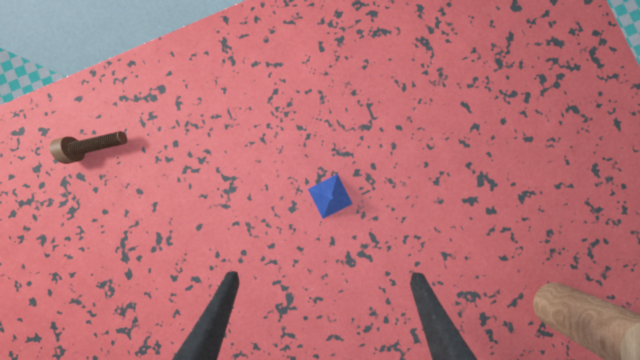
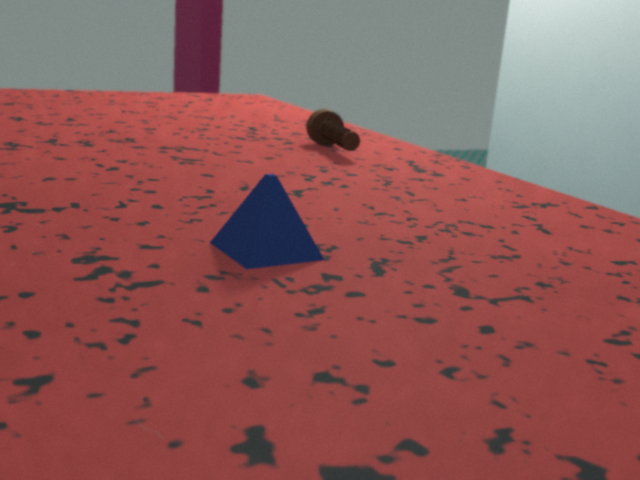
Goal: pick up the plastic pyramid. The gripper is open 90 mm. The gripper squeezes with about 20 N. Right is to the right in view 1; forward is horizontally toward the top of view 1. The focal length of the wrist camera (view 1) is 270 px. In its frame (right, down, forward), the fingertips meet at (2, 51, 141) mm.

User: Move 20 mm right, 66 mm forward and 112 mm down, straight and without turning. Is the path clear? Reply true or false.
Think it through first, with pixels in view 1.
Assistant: Path of the gripper's tip: (324, 278) to (345, 168)
Height above the table: 101 mm to -11 mm
After 117 mm, a finger hits the table at (397, 180).
Answer: false
